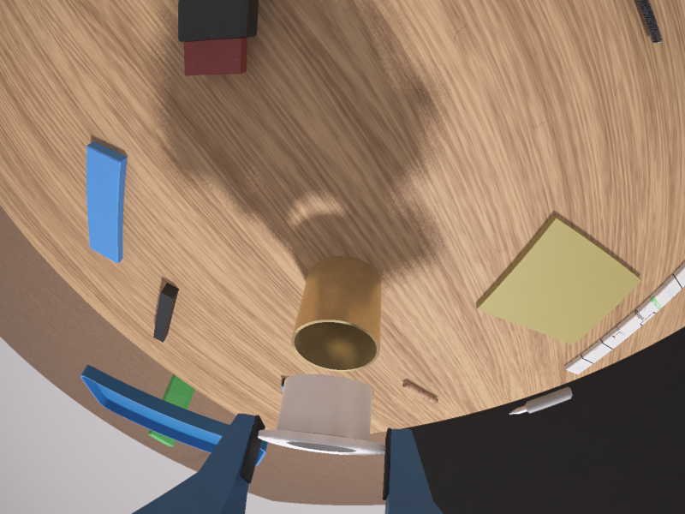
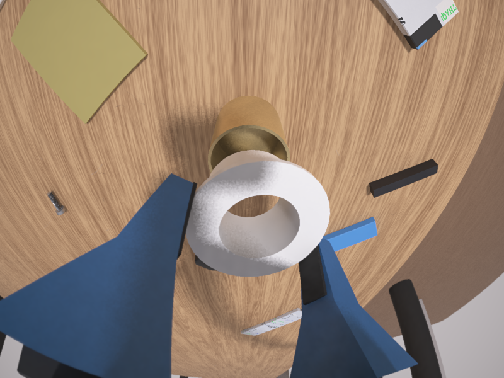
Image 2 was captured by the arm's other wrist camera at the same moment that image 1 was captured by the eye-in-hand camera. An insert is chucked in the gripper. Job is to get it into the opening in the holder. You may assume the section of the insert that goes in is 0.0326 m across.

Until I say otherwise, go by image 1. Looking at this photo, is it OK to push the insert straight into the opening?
Not yet. Tilt the insert's rear end 12 degrees to the near side, pivoting on its leading end. Then push it straight in.
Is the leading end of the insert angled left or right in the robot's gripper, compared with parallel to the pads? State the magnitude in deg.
0 degrees
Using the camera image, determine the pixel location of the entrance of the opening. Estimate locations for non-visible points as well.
(335, 348)
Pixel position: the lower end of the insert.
(328, 388)
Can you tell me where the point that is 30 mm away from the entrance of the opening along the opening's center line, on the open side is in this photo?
(325, 416)
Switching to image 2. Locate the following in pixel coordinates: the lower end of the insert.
(250, 190)
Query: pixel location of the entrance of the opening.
(249, 162)
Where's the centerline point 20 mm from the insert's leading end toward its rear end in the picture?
(259, 224)
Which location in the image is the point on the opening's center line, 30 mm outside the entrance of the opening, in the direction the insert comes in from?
(250, 213)
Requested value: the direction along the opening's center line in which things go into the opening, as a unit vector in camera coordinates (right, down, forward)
[-0.02, -0.65, 0.76]
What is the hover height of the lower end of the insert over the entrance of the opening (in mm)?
18.5 mm
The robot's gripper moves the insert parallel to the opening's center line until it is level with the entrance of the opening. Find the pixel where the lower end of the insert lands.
(249, 162)
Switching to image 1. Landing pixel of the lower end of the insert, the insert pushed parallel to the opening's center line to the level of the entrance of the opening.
(334, 348)
